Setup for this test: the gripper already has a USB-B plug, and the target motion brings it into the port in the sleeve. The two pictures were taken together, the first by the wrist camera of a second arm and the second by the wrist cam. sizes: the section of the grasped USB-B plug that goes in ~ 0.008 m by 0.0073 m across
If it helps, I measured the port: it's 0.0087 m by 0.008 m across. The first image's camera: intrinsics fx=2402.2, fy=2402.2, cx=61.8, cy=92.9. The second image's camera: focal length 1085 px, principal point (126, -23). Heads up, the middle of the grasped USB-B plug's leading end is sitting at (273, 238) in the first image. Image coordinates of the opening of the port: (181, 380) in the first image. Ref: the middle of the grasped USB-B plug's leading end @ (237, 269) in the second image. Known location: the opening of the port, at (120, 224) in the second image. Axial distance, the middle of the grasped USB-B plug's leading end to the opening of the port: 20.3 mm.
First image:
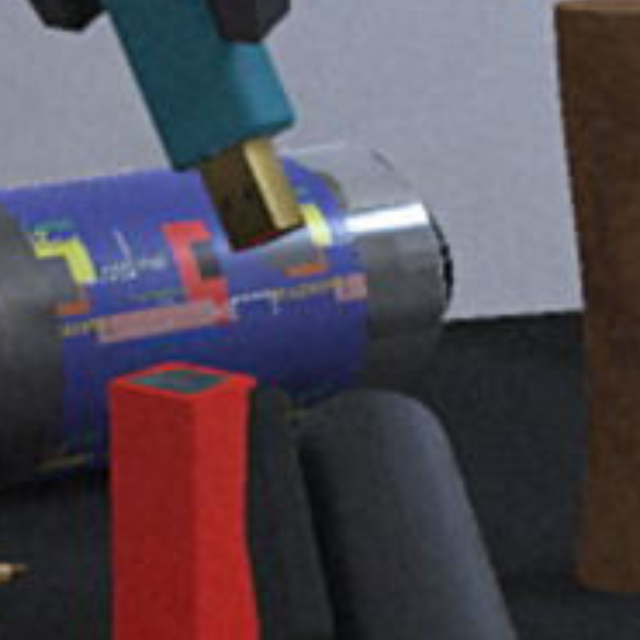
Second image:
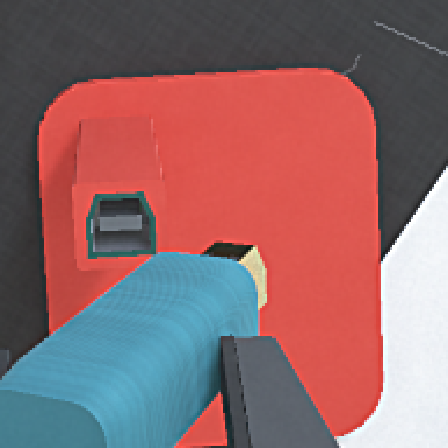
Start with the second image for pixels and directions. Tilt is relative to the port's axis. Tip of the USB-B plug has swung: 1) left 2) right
2
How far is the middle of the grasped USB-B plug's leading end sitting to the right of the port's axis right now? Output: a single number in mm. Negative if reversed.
15.0
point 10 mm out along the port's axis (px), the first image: (180, 303)
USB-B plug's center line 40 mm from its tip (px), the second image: (92, 408)
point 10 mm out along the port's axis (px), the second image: (121, 247)
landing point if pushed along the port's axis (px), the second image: (221, 221)
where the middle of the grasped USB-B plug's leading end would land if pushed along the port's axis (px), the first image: (275, 400)
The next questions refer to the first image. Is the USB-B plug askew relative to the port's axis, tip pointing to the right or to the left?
right
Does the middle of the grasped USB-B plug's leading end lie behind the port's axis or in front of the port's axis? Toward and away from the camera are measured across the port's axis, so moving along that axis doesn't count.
in front
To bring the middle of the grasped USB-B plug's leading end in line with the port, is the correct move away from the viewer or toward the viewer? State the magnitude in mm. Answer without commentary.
away, 9.6 mm
